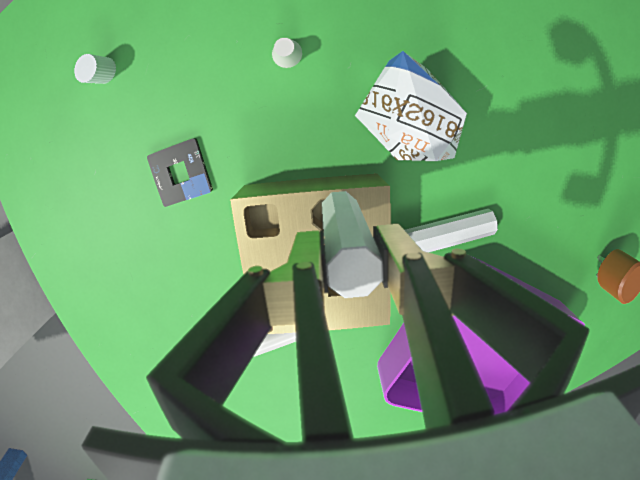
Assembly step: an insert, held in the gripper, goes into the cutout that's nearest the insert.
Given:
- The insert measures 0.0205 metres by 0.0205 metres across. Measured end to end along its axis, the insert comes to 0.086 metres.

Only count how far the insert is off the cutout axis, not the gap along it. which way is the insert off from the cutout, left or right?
right
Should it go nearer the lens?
No
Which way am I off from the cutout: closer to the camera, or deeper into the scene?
Closer to the camera.
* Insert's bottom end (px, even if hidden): (339, 208)
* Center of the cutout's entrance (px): (329, 215)
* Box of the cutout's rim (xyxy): [312, 199, 345, 231]
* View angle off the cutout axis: 17°
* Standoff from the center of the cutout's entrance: 16.6 mm
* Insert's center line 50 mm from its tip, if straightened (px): (347, 237)
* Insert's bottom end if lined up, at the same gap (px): (330, 223)
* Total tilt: 0°
